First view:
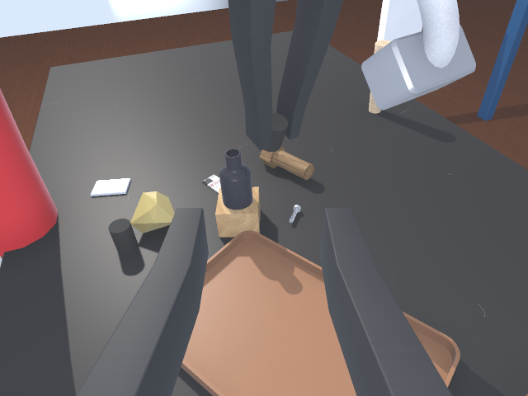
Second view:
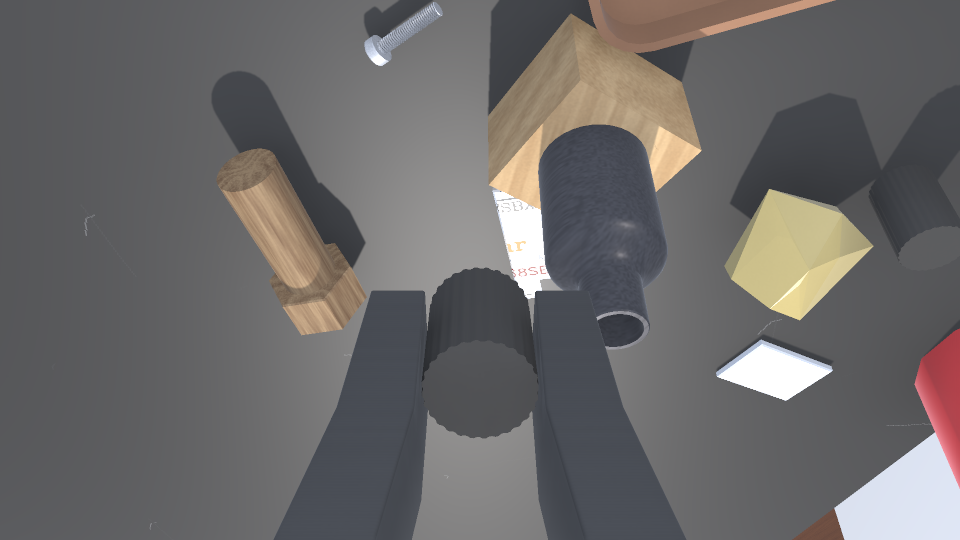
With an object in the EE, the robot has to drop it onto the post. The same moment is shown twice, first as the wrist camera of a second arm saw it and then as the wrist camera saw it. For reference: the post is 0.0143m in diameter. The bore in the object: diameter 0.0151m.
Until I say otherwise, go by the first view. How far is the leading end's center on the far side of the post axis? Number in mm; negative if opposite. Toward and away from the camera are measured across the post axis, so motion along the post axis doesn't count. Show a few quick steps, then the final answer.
The first view: leading end at (270, 143), post at (232, 152)
The second view: leading end at (479, 312), post at (616, 330)
Let g be the gap along the axis, d the offset away from the first view's camera, and s the offset to the right in the first view
s ≈ 32.8 mm
In the first view it looks 5.1 mm out along the axis: 0.85 g + 0.53 d - 0.03 s = 5.1
In the second view it looks -25.6 mm across the axis (right is positive): -0.66 d - 0.75 s = -25.6
Solving: g = 6.2 mm, d = 1.5 mm
Answer: 1.5
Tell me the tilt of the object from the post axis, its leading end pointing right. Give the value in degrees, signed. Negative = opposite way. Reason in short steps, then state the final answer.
Leading end at (270, 143)
20 mm back along its center line: (274, 127)
If it were straight, that would be at (269, 122)
The difference has a component of 4.4 px right
At about 1.22 px/mm, that's 4.4 / 1.22 = 3.6 mm
Its back end leans asin(3.6 / 20) = 10° that way, so its leading end points left
Answer: -10
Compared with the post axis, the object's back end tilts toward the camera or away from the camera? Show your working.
Leading end at (270, 143)
20 mm back along its center line: (274, 127)
If it were straight, that would be at (269, 122)
The difference has a component of 4.1 px toward the camera
At about 0.6 px/mm, that's 4.1 / 0.6 = 6.8 mm
Its back end leans asin(6.8 / 20) = 20° that way, so its leading end points away from the camera
Answer: toward
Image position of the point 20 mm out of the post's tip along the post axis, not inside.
(230, 132)
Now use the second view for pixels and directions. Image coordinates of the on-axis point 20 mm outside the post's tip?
(628, 412)
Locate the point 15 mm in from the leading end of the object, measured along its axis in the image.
(479, 353)
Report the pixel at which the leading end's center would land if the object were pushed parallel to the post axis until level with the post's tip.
(479, 287)
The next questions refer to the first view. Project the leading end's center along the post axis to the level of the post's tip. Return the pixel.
(270, 149)
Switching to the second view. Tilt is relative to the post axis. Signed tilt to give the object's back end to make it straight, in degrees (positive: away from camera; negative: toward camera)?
+22°
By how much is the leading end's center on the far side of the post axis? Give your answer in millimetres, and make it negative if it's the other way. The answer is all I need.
-17.8
